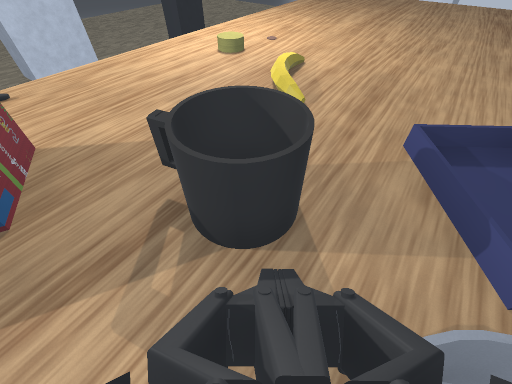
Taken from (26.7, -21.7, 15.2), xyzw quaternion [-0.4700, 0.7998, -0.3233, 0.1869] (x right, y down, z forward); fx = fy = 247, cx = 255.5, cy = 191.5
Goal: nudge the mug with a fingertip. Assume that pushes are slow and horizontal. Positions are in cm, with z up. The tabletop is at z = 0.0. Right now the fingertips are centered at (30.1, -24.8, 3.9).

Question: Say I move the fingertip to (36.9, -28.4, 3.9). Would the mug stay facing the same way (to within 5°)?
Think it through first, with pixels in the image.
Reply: The push goes from (277, 292) to (267, 177).
In the image, it goes mostly up.
The center of mass is at (236, 171). Projected to the push's height, it's at (235, 163).
The push's line passes right of the center of mass.
Pushing up, right of the center of mass, turns it counterclockwise.
Answer: No

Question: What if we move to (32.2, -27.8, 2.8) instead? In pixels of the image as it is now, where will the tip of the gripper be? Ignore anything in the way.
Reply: (298, 243)

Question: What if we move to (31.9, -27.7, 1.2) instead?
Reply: (297, 262)

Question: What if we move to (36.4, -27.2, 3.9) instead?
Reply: (254, 188)

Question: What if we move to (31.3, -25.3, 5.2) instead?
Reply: (273, 253)

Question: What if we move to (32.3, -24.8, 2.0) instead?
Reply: (253, 271)

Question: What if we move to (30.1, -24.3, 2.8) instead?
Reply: (266, 307)

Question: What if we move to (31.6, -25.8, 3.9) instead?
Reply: (277, 256)
